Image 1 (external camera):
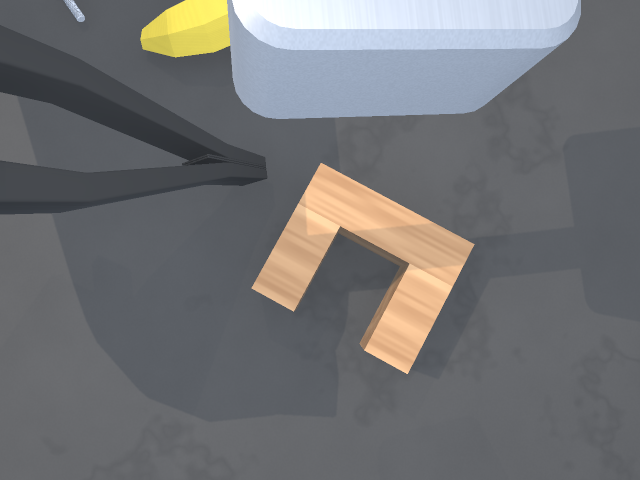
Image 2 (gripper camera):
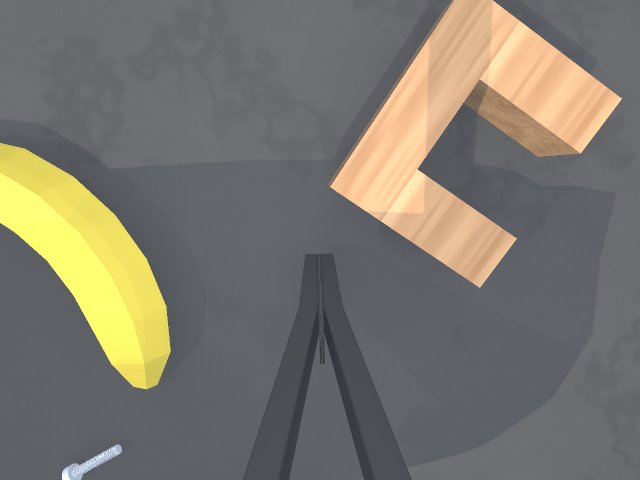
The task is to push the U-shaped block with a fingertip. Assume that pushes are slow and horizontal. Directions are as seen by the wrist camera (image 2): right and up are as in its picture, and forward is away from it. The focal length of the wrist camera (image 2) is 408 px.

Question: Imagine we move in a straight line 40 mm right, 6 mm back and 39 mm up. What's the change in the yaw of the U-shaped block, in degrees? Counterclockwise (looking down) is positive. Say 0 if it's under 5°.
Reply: 0
